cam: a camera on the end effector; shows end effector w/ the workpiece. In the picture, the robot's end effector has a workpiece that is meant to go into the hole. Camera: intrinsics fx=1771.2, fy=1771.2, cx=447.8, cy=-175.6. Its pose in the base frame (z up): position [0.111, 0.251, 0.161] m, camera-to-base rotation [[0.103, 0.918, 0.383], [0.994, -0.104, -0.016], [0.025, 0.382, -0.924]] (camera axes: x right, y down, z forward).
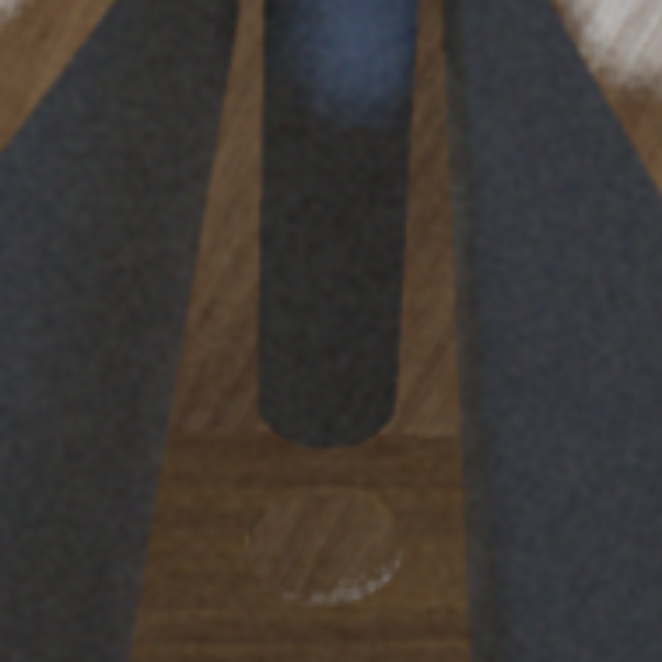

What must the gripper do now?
It's lined up and straight, so slide it straight in.
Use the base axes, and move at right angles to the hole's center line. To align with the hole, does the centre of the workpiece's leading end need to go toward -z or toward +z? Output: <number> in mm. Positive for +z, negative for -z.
-0.2
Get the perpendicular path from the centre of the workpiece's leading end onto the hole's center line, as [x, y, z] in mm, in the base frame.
[0.0, 0.3, -0.2]
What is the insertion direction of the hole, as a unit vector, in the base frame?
[0.99, -0.15, 0.00]
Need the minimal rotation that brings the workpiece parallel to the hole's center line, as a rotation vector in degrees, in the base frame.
[0, 0, 0]
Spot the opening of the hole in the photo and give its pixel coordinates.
[324, 541]
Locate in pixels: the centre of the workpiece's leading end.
[326, 398]
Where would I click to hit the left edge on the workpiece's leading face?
[256, 397]
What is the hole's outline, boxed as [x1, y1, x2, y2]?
[245, 484, 403, 604]
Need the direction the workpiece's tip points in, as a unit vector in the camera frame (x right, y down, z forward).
[-0.06, 0.92, 0.39]
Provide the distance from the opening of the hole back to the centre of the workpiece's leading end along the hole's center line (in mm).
18.7
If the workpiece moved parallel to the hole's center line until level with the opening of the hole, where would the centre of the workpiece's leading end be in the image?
[322, 543]
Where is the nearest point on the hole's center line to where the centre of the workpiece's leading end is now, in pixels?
[329, 397]
